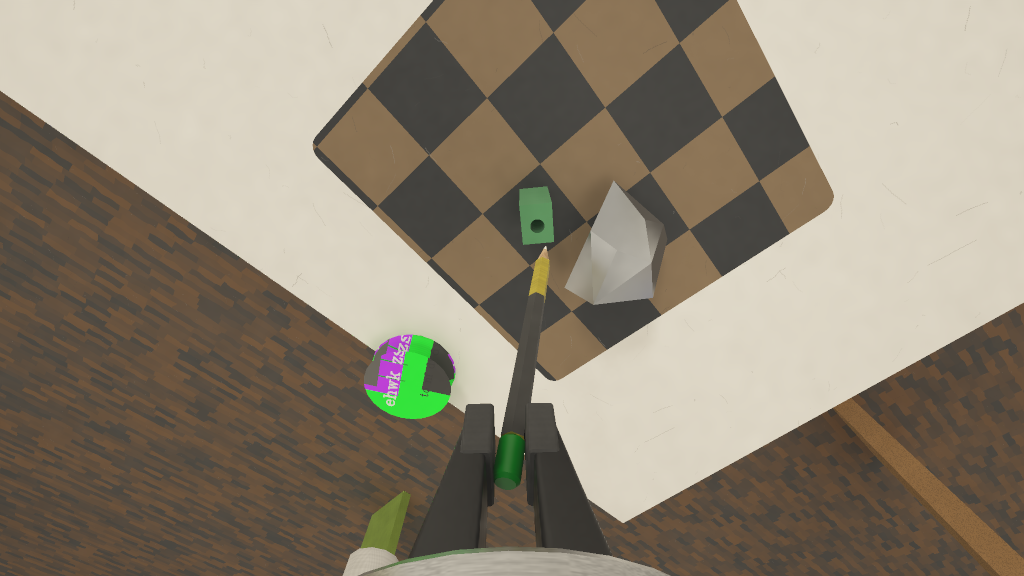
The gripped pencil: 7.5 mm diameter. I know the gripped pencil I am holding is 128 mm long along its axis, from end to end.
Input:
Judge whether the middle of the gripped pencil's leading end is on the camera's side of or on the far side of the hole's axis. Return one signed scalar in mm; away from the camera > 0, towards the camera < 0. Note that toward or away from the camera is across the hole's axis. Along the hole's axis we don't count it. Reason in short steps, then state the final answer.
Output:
Leading end at (545, 246), hole at (537, 226)
Gap along the axis ≈ 32.1 mm
Pushed straight in, it lands at (542, 227)
Its miss has a component of 2.0 px away from the camera
Scale that way ≈ 1.61 px/mm
Offset = 2.0 / 1.61 = 1.2 mm
So: 1.2
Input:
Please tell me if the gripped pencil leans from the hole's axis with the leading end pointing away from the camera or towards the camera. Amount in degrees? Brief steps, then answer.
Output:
Leading end at (545, 246)
50 mm back along its center line: (536, 302)
If it were straight, that would be at (552, 290)
The difference has a component of 10.5 px away from the camera
At about 2.13 px/mm, that's 10.5 / 2.13 = 4.9 mm
Its tail end leans asin(4.9 / 50) = 6° that way, so its leading end points towards the camera
So: 6° towards
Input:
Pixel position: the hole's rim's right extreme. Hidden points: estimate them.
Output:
(544, 225)
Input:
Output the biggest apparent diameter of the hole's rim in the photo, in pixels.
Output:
14
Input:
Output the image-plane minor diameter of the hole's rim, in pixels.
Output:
14
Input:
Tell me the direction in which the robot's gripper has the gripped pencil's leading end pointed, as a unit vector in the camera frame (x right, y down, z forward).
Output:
[0.15, -0.55, 0.82]
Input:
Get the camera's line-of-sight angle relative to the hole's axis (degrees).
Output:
18
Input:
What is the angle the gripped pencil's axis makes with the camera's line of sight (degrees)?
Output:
28
